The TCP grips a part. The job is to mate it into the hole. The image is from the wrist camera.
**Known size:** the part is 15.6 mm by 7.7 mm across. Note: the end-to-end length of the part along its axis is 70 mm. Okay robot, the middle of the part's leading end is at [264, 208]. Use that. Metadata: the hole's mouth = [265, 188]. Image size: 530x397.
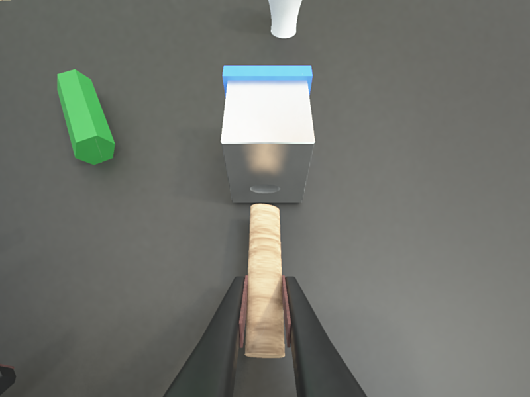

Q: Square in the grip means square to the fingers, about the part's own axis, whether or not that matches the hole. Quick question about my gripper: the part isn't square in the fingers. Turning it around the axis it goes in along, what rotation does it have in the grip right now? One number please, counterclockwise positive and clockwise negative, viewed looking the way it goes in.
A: -14°
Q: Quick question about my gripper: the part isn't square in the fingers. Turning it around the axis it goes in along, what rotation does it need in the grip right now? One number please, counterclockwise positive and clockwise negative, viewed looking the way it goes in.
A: 14°
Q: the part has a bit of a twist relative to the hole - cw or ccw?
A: cw
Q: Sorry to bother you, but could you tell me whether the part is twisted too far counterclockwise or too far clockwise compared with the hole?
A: Clockwise
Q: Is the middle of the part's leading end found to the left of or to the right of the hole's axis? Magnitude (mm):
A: Left, 0.1 mm
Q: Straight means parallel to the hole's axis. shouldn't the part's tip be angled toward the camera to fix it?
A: yes
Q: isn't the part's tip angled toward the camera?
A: no
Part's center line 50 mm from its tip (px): [265, 303]
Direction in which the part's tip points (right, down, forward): [0.00, -0.78, 0.62]
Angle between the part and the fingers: 38°
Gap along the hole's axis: 12.3 mm
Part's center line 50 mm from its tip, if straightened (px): [264, 306]
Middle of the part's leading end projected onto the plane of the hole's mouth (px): [264, 189]
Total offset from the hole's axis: 0.3 mm
